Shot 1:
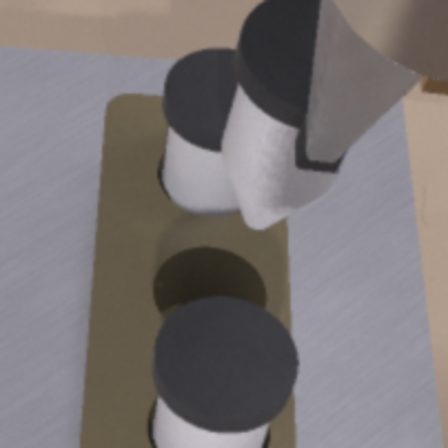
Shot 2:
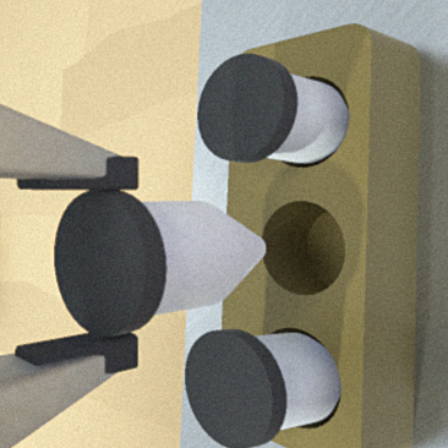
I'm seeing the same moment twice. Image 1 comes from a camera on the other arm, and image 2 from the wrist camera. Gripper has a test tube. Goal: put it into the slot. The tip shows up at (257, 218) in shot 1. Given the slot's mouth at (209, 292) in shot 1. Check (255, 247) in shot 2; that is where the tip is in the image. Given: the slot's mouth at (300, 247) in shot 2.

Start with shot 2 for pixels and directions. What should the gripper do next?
Tilt the test tube's rear end 4 deg up in the image and 3 deg away from the camera, pivoting on its tip. Move the test tube 7.1 mm away from the camera. Then push it straight in.
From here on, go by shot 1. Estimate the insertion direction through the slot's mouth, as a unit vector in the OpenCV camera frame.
[-0.06, 0.56, 0.83]
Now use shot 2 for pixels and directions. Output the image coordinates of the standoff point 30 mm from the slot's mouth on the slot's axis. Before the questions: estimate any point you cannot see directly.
(230, 245)
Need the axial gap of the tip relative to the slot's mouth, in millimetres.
28.9 mm
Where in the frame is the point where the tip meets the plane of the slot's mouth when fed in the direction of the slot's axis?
(322, 249)
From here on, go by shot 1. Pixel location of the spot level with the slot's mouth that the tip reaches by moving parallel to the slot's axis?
(239, 294)
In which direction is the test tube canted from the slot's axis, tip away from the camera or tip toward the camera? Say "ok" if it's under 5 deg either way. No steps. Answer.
ok
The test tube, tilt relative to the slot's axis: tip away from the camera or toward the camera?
Away
